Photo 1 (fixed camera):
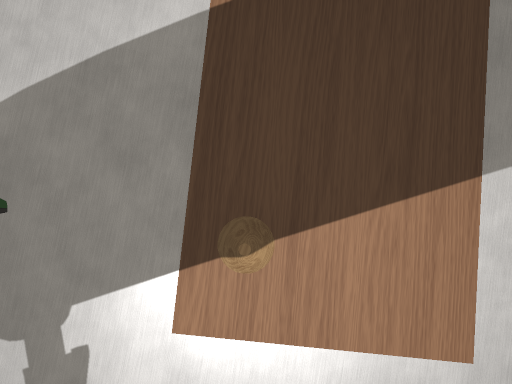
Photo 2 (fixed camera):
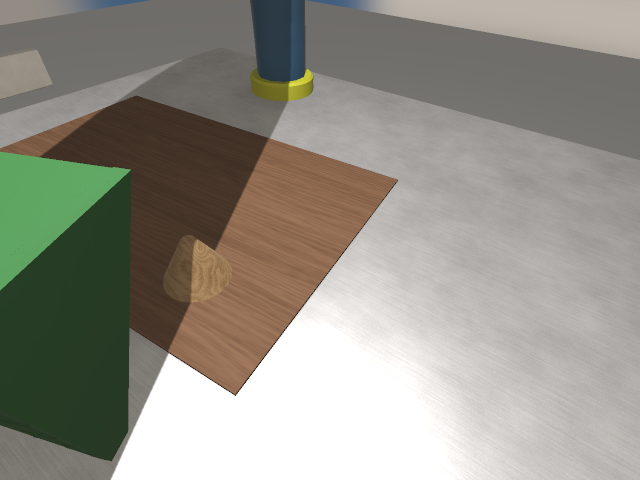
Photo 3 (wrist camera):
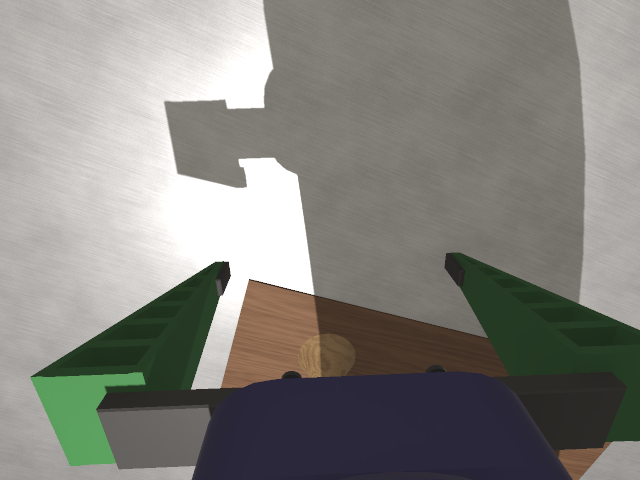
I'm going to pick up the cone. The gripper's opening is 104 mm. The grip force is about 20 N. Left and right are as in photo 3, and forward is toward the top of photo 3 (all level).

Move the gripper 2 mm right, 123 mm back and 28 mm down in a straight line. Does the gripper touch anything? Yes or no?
No
